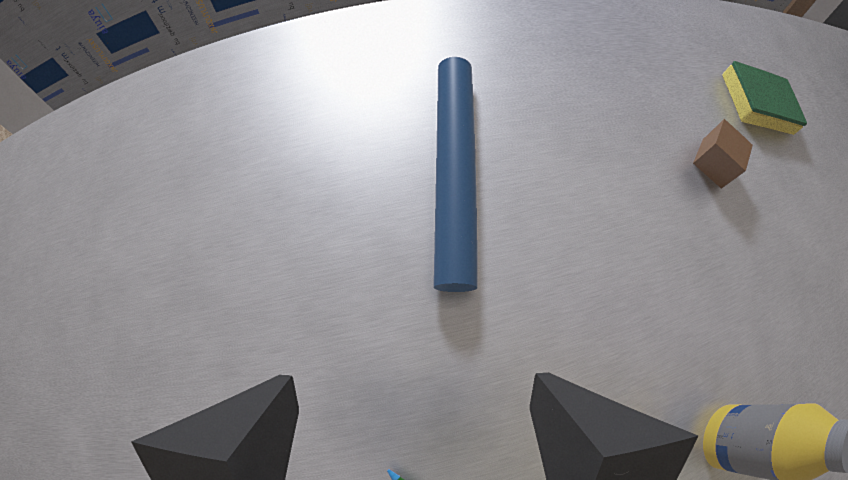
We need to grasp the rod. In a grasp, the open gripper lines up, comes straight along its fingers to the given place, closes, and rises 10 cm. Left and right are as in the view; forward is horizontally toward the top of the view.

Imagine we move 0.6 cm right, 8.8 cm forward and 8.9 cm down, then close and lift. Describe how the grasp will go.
It's held firmly, and lifts cleanly.

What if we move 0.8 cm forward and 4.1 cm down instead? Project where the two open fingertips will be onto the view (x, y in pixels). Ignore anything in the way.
(321, 370) and (507, 369)

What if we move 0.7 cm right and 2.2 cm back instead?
(315, 453) and (551, 447)

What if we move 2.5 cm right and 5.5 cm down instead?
(376, 389) and (548, 383)

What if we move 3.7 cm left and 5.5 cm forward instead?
(220, 247) and (431, 246)

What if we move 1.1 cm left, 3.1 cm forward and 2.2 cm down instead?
(289, 317) and (490, 317)

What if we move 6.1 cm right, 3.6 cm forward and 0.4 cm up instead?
(465, 297) and (668, 289)

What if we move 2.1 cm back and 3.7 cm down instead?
(318, 433) and (509, 432)

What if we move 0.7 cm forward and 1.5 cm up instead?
(284, 373) and (544, 371)
